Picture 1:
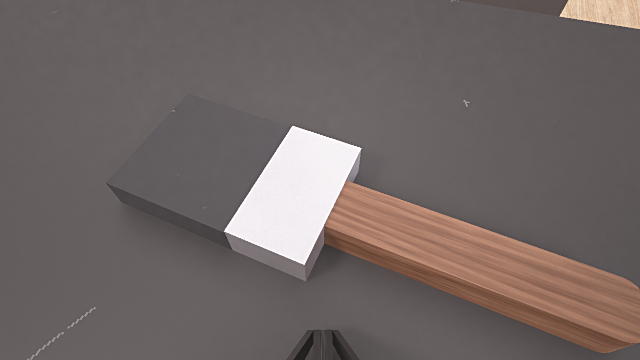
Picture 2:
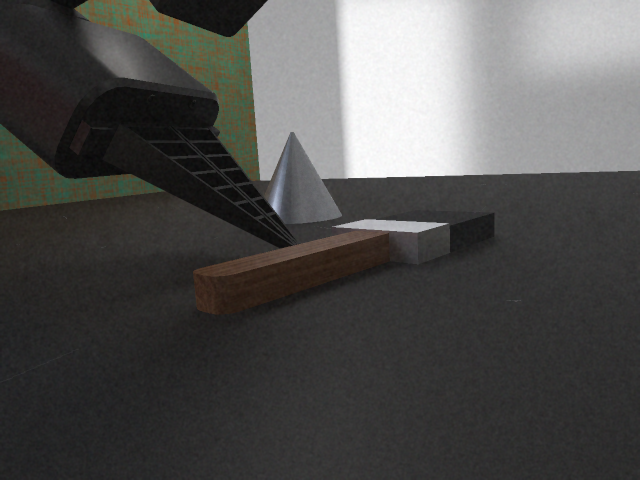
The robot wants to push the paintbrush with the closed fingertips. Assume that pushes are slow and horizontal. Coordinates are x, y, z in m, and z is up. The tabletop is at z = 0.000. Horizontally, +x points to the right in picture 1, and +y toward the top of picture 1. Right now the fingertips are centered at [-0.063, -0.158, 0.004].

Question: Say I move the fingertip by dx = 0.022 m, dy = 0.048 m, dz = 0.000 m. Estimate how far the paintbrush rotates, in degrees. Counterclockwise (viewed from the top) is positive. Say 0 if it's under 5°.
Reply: 21
